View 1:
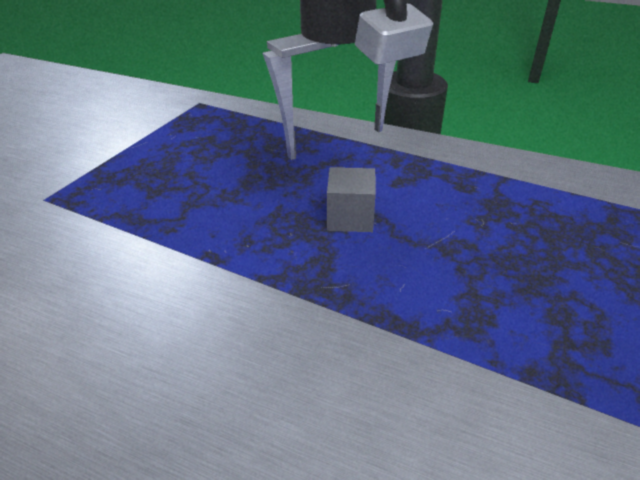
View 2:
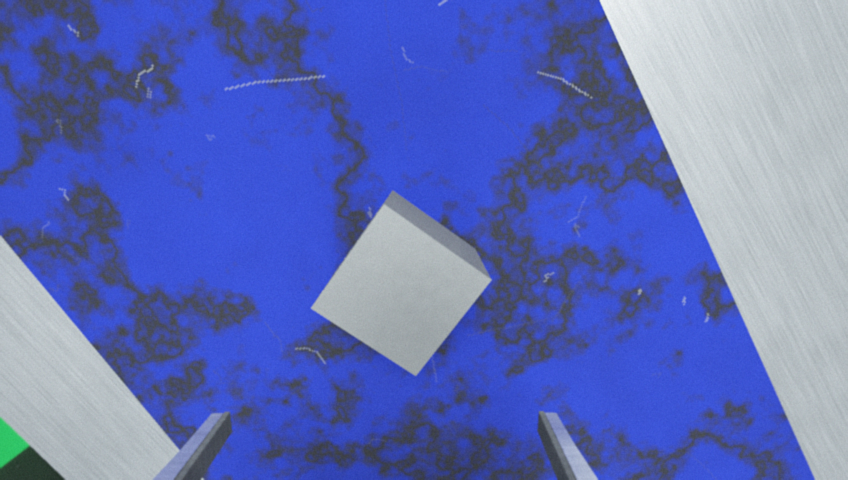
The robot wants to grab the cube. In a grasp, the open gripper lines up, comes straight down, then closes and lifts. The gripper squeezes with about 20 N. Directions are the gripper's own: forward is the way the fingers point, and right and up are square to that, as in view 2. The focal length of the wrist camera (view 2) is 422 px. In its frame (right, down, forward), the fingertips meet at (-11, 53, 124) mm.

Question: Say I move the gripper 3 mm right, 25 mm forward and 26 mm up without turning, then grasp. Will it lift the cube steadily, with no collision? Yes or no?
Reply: Yes
